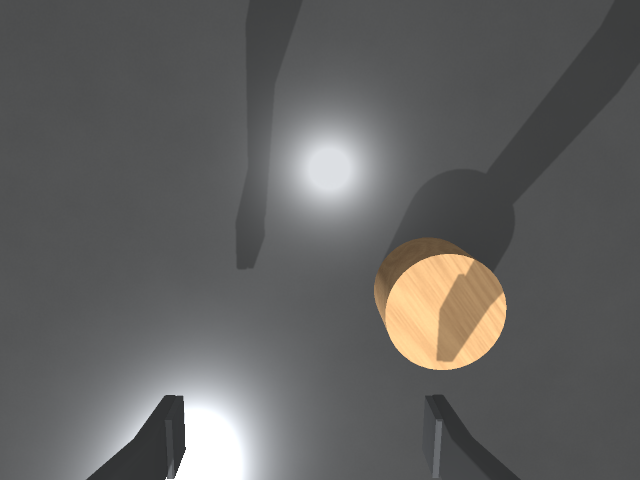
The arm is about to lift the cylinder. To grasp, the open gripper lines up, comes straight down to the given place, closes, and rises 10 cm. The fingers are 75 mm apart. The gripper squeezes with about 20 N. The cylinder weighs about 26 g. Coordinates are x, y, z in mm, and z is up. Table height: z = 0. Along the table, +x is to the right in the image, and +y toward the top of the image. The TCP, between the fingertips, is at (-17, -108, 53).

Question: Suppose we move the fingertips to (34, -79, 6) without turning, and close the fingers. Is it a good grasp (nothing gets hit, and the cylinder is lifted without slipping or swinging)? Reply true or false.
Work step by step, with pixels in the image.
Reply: Open fingertips: (339, 290) and (526, 291)
Their height above the table: 6 mm
Way in: clear.
The fingers overlap it by 24 mm from their tips.
Width at the pads: 42 mm
Once gripped, the pads press on it head-on.
Weight: about 26 g
Center of mass: (435, 300), 1 mm horizontally from the middle of where it's gripped
The pads can hold that.
Answer: true
